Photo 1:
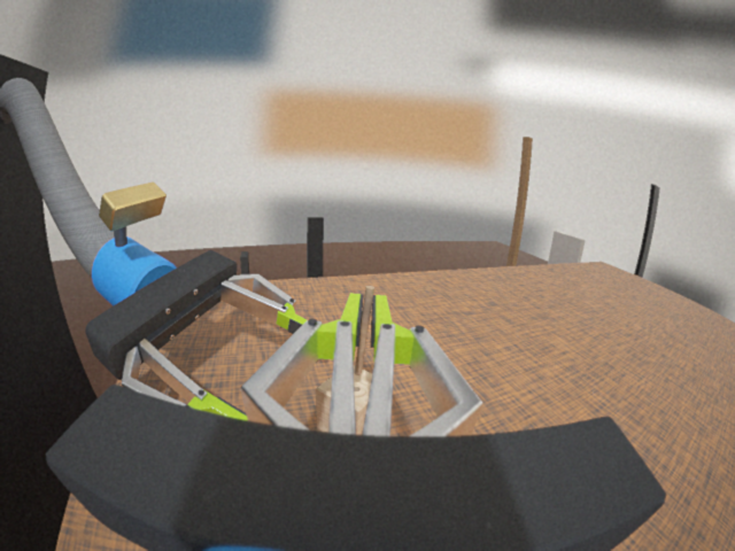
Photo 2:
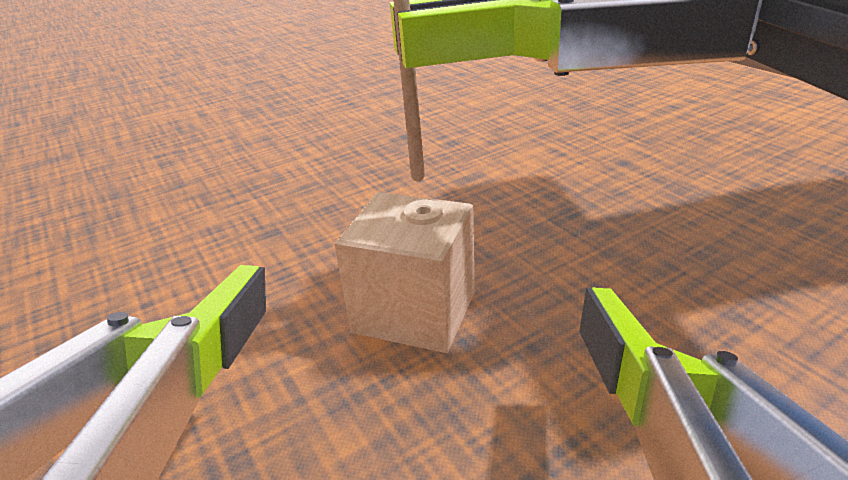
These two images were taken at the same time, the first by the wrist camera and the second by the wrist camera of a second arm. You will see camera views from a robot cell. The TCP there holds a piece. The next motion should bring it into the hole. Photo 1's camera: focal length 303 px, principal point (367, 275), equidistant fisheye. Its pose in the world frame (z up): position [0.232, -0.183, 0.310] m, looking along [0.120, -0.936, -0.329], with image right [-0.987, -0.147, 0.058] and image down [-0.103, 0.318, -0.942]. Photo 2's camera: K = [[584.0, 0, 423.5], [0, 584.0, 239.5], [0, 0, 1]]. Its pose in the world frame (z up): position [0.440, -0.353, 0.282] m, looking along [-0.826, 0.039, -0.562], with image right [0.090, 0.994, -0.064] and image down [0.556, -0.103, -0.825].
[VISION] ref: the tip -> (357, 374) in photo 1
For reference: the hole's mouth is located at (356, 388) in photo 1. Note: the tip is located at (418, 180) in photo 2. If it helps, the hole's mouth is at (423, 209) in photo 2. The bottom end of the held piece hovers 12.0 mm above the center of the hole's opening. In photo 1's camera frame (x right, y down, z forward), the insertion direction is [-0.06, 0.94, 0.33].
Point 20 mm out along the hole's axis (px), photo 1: (357, 365)
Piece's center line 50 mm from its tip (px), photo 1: (367, 308)
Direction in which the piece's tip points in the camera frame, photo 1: [-0.13, 0.94, 0.33]
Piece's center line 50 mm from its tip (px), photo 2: (404, 36)
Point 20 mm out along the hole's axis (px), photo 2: (419, 160)
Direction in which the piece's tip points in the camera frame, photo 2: [0.08, 0.86, 0.50]
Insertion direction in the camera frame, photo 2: [0.06, 0.82, 0.56]
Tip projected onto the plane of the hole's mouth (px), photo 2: (420, 209)
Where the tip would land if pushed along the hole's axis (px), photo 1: (356, 387)
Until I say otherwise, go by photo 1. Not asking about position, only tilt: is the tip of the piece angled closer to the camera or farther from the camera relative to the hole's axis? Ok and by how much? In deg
0°
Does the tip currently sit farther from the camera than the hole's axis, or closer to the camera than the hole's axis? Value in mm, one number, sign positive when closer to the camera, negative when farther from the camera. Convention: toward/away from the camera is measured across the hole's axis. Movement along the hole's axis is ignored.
-1
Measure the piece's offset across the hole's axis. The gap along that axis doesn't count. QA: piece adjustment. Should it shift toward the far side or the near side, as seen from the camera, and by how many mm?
Near side, 1 mm
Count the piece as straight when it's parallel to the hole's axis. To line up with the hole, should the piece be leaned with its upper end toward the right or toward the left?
Its upper end should be leaned toward the left.
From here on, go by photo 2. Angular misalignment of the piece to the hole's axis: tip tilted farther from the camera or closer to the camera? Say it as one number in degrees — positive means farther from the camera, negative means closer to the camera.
-4
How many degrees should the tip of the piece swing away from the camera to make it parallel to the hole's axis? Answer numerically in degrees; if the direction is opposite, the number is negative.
4
